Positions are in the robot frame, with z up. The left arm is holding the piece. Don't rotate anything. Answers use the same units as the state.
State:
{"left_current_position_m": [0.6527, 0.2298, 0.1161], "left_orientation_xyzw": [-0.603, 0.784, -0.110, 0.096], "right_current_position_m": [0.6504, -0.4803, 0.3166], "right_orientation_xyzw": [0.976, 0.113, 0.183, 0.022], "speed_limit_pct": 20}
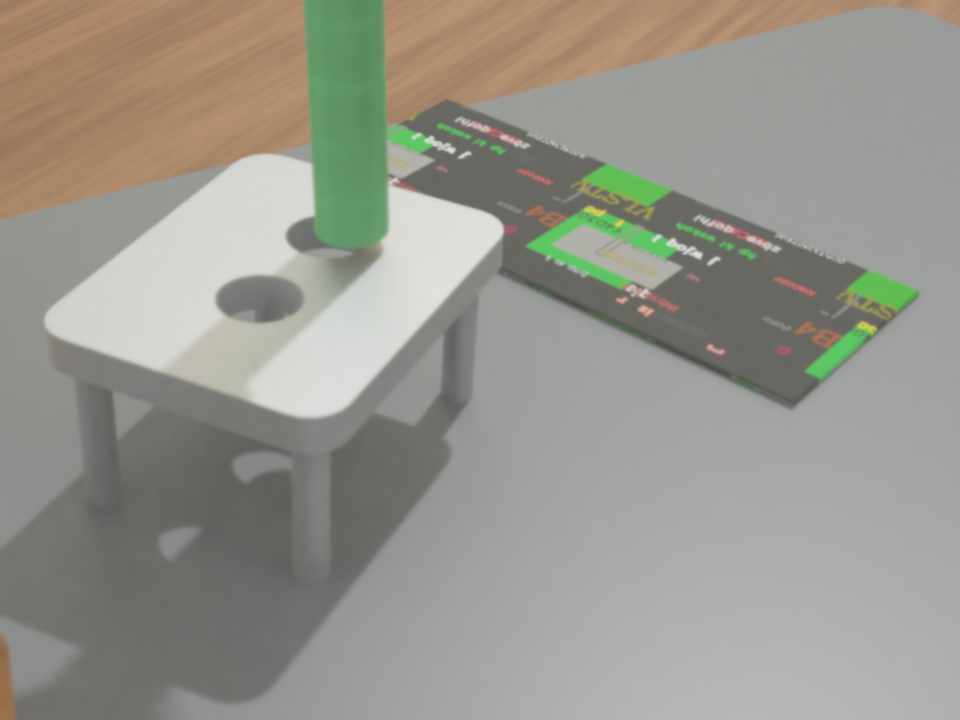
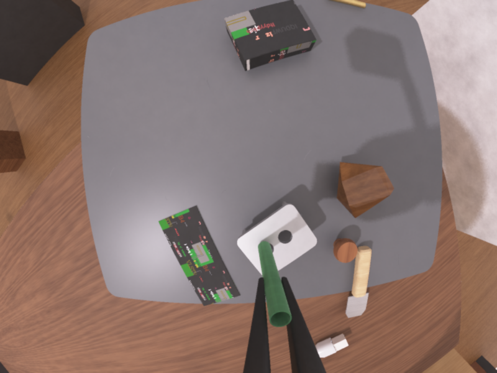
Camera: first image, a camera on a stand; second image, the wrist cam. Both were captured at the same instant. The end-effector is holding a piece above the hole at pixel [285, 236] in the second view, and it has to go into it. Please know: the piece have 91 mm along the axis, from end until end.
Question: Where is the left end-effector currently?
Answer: [0.6527, 0.2298, 0.1161]
